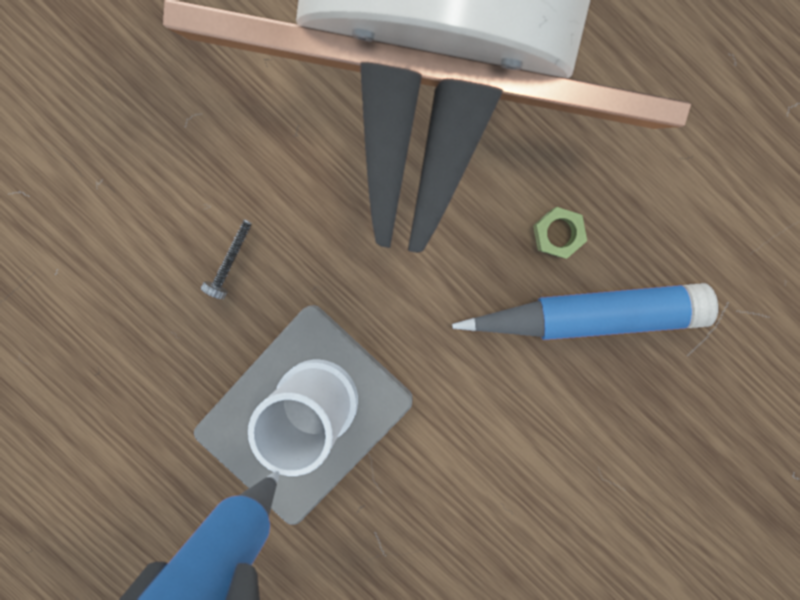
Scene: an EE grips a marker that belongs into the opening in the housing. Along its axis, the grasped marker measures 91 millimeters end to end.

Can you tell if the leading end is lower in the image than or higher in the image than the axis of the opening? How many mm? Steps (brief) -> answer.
Leading end at (277, 473), opening at (289, 435)
Gap along the axis ≈ 1.0 mm
Pushed straight in, it lands at (278, 471)
Its miss has a component of 36.8 px down in the image
Scale that way ≈ 3.11 px/mm
Offset = 36.8 / 3.11 = 11.8 mm
Final answer: lower, 11.8 mm

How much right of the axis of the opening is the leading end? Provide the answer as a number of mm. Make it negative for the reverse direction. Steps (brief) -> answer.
Leading end at (277, 473), opening at (289, 435)
Gap along the axis ≈ 1.0 mm
Pushed straight in, it lands at (278, 471)
Its miss has a component of 12.4 px left
Scale that way ≈ 3.16 px/mm
Offset = 12.4 / 3.16 = 3.9 mm
Final answer: -3.9

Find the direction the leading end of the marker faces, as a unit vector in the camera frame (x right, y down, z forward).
[0.07, -0.10, 0.99]

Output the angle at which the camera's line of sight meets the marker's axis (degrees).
28°

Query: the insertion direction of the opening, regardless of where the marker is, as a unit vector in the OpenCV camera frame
[0.08, -0.10, 0.99]

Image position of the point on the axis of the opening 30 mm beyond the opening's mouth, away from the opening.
(258, 475)

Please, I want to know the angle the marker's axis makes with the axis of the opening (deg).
0°
